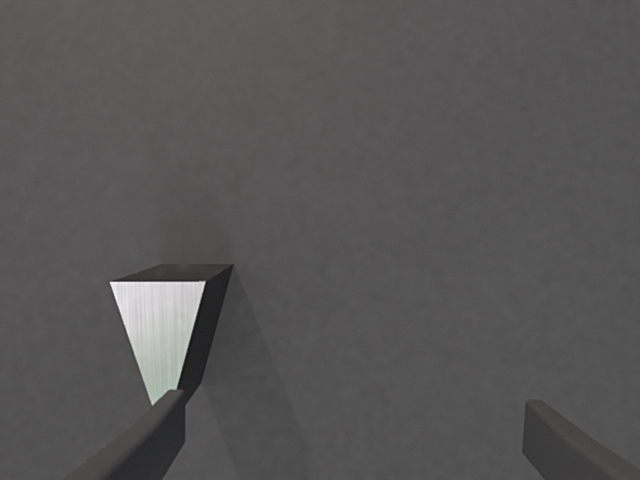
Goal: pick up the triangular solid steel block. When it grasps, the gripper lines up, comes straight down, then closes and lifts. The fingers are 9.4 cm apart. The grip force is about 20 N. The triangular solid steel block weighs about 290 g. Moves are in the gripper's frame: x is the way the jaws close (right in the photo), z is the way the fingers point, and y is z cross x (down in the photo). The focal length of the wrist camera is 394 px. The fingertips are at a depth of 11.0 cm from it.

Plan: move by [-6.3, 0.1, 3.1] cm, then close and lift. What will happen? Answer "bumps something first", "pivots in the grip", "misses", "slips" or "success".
success
